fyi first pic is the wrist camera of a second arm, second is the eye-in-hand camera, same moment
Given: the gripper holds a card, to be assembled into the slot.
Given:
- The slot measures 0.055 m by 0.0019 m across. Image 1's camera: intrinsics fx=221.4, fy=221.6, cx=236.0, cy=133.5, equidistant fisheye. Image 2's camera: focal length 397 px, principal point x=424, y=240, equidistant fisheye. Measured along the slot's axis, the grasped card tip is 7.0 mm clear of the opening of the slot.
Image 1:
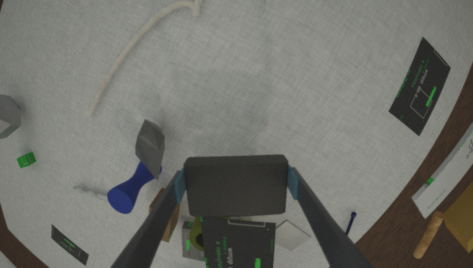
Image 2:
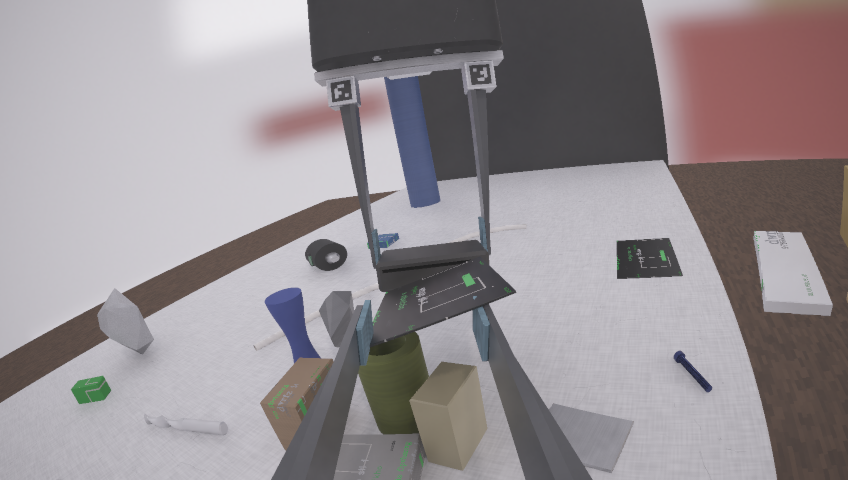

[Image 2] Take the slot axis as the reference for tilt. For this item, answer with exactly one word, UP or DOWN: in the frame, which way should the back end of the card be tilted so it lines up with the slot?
DOWN

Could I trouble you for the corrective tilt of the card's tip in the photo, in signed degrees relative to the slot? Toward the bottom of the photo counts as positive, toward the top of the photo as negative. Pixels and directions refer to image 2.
-5°

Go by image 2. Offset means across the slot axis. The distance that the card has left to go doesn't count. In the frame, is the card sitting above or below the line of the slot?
Below

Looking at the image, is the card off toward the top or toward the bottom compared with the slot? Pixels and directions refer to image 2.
It's off toward the bottom of the image.

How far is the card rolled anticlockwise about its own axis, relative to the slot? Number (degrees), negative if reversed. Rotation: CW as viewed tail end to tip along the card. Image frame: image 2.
14

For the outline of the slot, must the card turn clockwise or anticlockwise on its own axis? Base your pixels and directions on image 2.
Clockwise

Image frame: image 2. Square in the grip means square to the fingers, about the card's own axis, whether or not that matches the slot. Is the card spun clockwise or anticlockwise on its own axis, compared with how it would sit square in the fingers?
Anticlockwise
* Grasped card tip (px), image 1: x=236, y=220
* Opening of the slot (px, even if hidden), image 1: x=236, y=214
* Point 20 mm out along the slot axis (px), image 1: x=237, y=237
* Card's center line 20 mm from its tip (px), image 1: x=237, y=243
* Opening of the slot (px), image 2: x=431, y=265
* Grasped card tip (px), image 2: x=432, y=275
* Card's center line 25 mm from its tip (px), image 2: x=433, y=284
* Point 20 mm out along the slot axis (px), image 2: x=433, y=275
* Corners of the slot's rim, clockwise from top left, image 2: x=382, y=269, x=480, y=258, x=480, y=261, x=383, y=273
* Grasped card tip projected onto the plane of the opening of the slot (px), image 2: x=432, y=272
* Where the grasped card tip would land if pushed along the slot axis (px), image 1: x=236, y=211

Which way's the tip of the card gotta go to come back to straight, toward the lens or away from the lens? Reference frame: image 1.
Toward

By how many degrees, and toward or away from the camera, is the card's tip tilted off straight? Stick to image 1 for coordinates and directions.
5 degrees, away from the camera.
